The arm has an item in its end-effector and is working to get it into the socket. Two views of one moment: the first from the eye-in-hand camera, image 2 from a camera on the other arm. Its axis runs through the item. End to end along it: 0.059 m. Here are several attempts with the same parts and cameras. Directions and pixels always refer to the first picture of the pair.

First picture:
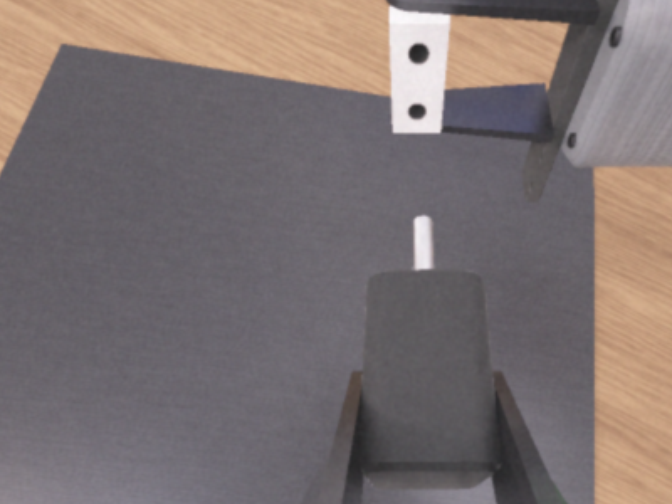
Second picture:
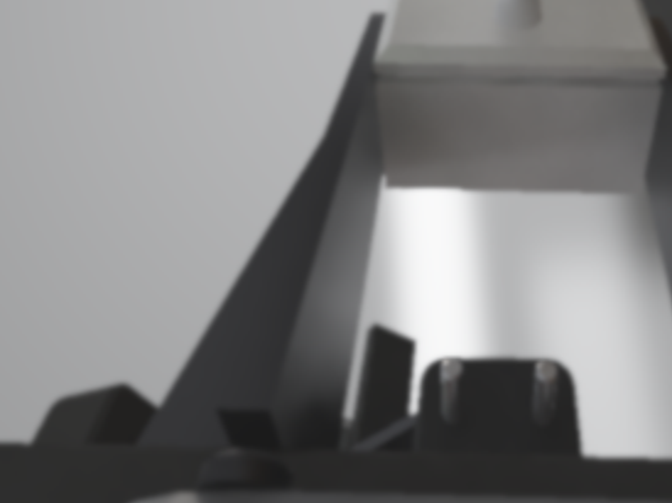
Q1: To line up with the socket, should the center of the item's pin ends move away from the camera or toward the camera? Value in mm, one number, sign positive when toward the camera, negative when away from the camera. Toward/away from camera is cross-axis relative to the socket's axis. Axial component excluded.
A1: 0.0

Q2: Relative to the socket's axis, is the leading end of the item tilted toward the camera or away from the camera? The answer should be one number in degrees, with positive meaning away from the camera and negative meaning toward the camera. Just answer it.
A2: 0.0

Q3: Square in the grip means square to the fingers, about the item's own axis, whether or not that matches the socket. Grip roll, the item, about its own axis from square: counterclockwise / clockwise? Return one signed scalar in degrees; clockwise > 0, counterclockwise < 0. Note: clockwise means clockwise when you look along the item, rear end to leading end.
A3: 0.0

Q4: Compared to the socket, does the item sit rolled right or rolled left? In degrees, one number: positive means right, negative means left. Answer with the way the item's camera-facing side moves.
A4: 0.0

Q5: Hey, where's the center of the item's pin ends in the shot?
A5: (421, 245)

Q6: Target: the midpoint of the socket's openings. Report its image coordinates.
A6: (417, 84)

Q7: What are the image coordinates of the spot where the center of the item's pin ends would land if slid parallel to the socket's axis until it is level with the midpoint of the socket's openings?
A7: (417, 84)

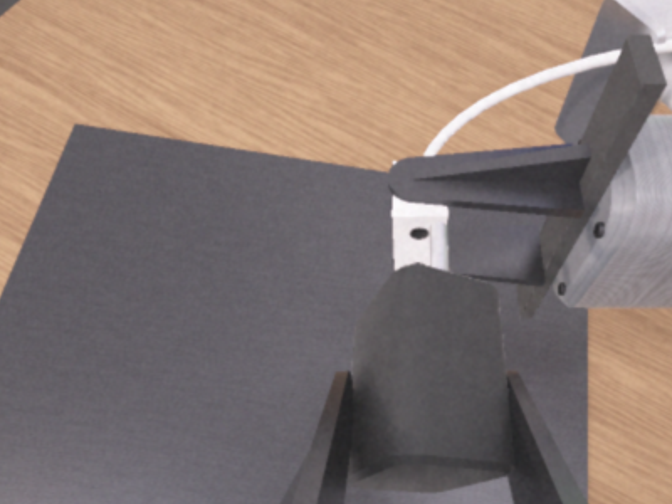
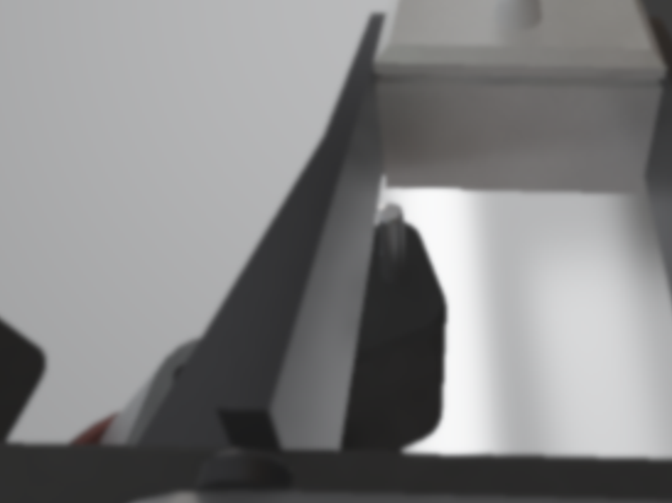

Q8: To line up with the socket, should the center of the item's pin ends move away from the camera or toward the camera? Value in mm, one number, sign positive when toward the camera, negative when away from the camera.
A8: -28.6

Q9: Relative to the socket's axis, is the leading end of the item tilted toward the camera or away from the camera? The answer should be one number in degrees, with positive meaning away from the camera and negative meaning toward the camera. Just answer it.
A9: 2.2

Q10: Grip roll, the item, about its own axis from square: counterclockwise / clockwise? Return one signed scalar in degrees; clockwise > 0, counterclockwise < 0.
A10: 23.9

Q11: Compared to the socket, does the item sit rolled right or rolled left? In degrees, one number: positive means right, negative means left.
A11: 23.9

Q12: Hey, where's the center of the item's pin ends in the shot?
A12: (421, 248)

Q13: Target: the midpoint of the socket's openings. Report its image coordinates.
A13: (418, 251)

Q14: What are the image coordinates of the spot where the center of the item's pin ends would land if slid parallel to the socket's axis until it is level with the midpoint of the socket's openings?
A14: (420, 190)

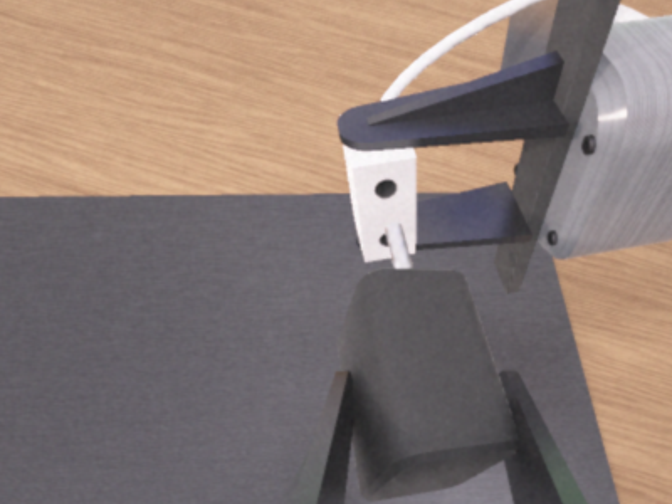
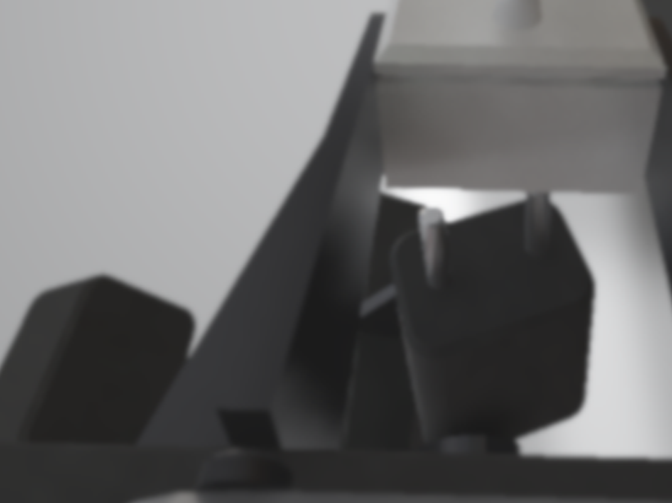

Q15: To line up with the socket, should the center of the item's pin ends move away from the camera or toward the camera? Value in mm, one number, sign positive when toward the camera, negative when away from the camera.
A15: -4.1

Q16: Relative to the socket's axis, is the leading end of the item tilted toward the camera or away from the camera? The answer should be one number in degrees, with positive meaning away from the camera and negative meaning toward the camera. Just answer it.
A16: -2.9

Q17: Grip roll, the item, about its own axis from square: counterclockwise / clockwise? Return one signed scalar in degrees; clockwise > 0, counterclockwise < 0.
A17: 18.0

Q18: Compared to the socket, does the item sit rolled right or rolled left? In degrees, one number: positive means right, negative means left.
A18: 18.1

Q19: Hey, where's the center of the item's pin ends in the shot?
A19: (383, 253)

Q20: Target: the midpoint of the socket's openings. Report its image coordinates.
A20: (387, 215)

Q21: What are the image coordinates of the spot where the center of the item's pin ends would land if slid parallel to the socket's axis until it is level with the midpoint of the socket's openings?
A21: (371, 209)

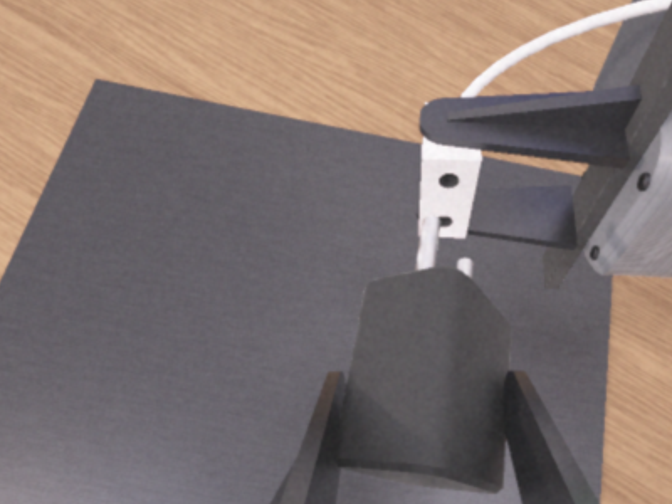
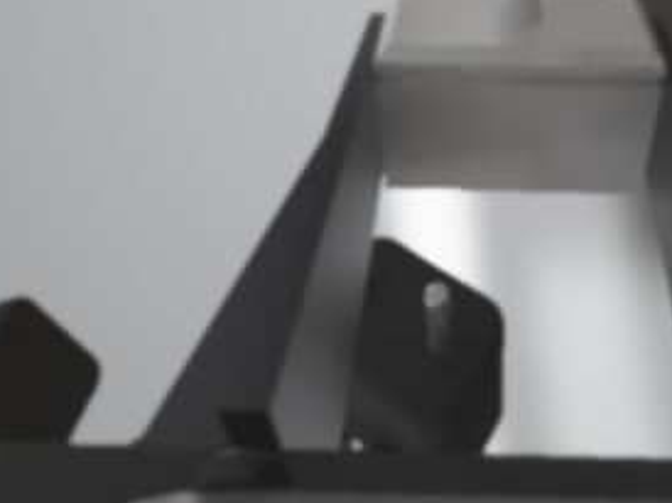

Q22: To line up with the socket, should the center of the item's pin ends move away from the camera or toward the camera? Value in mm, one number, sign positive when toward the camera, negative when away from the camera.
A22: -19.5

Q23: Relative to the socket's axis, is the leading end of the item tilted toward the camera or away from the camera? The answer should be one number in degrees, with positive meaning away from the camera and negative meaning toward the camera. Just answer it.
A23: -1.3

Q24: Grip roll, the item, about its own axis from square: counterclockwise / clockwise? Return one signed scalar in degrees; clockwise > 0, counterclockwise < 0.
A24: -32.0

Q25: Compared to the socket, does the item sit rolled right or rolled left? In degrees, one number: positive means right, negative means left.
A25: -31.8

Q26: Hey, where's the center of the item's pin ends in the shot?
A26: (449, 242)

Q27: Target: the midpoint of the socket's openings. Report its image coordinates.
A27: (446, 202)

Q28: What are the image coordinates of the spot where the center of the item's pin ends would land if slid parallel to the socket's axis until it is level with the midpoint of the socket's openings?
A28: (450, 154)
